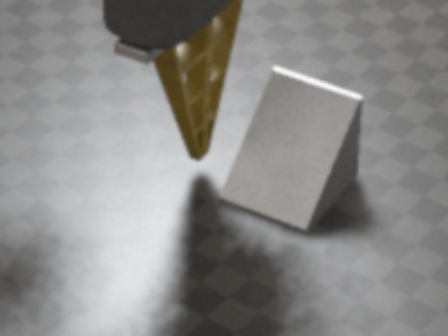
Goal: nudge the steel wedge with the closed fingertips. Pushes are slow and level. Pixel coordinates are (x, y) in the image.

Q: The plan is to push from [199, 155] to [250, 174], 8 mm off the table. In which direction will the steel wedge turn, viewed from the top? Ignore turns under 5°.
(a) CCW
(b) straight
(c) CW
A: a
